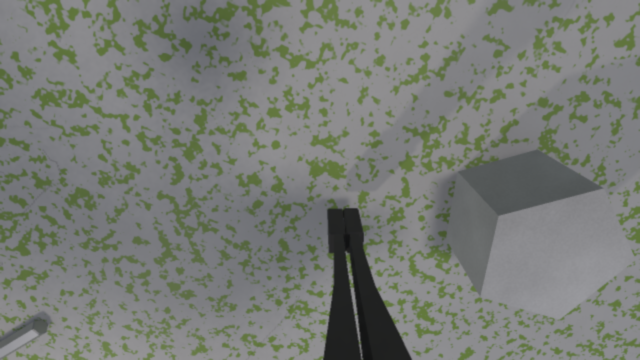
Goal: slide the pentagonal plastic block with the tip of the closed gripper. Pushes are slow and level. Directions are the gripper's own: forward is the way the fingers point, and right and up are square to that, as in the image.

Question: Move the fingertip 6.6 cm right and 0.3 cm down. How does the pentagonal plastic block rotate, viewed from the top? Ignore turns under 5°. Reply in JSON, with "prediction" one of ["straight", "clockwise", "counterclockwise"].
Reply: {"prediction": "straight"}

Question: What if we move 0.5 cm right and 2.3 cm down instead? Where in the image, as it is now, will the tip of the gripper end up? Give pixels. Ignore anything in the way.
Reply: (352, 261)
